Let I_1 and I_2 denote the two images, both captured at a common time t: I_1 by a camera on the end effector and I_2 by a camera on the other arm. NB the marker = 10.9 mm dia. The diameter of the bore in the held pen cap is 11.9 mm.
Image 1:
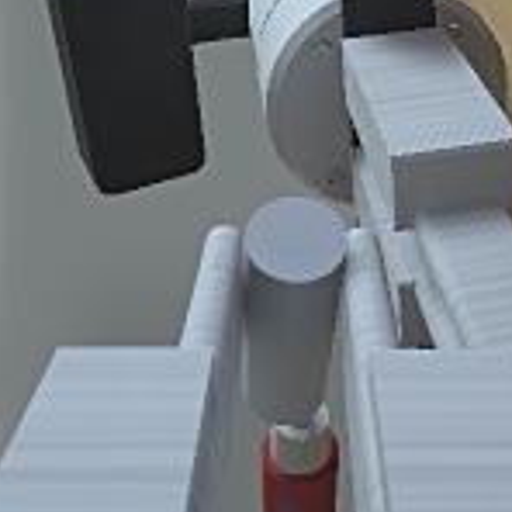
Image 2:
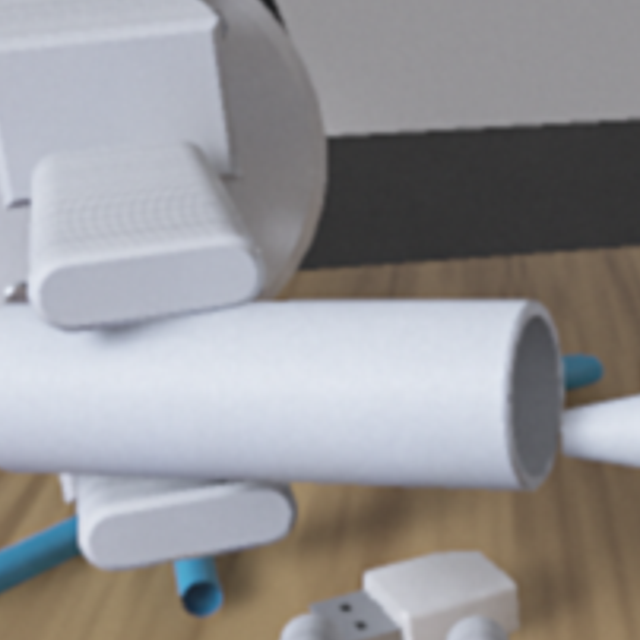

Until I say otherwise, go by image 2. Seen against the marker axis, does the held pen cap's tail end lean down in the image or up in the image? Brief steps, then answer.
Leading end at (537, 396)
30 mm back along its center line: (177, 390)
If it were straight, that would be at (142, 407)
The difference has a component of 16.7 px up in the image
At about 12.88 px/mm, that's 16.7 / 12.88 = 1.3 mm
Its tail end leans asin(1.3 / 30) = 2° that way, so its leading end points down in the image
Answer: Up
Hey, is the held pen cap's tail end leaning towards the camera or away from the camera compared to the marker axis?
Away
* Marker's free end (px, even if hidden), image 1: (302, 394)
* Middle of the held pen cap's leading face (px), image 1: (285, 388)
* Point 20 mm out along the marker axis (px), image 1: (304, 315)
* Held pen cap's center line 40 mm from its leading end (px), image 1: (295, 258)
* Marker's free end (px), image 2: (563, 433)
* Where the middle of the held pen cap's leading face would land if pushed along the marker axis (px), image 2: (561, 395)
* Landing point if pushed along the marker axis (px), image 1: (285, 394)
